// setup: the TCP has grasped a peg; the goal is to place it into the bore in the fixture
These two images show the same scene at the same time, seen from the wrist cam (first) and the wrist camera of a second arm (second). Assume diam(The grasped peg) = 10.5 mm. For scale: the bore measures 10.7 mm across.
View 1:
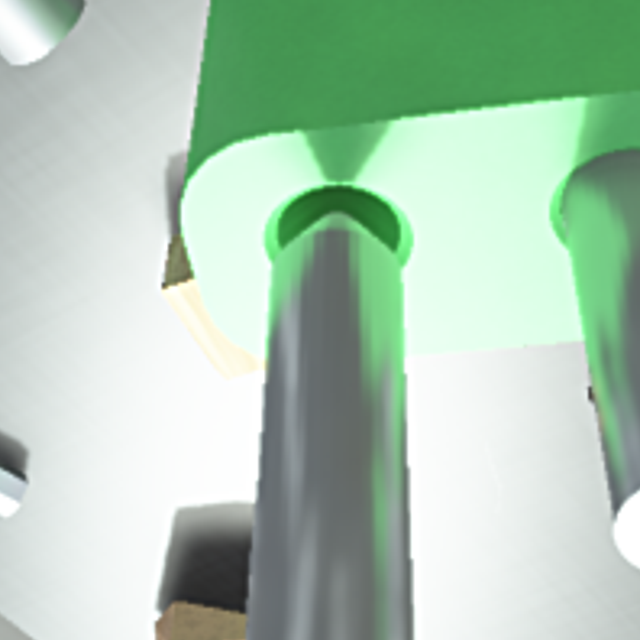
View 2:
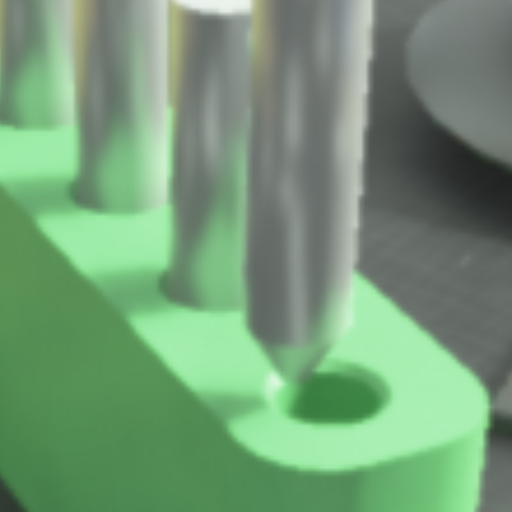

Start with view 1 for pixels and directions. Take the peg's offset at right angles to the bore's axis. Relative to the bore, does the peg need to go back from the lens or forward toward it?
Back from the lens, 4 mm.
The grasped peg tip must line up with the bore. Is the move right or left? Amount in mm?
0 mm
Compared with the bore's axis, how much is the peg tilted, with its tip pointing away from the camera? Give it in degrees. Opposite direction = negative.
0
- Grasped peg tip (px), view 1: [337, 226]
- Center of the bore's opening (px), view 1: [338, 240]
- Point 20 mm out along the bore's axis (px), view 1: [335, 424]
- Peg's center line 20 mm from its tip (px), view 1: [334, 414]
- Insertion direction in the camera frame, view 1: [0.03, -0.57, 0.82]
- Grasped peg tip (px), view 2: [293, 376]
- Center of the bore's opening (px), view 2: [328, 391]
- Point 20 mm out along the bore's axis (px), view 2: [339, 206]
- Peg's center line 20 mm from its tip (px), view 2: [302, 187]
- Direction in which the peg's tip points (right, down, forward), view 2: [-0.01, 0.77, 0.64]
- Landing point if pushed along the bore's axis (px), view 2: [292, 397]
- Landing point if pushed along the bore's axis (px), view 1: [337, 206]
